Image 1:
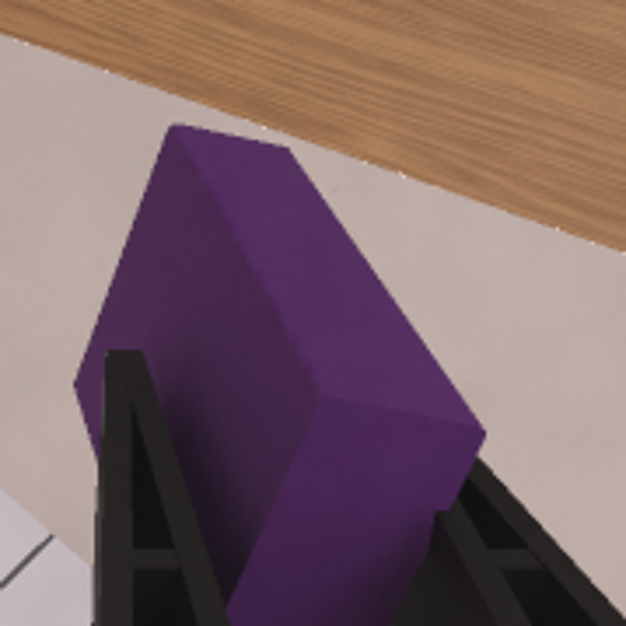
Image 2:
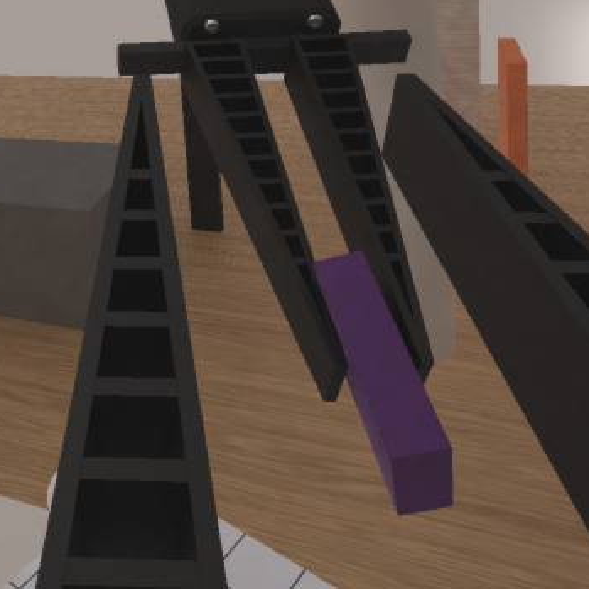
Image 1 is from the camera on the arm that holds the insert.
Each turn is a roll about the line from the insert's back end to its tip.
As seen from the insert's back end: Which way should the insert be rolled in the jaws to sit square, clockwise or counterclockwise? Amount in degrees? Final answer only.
Counterclockwise, 15°
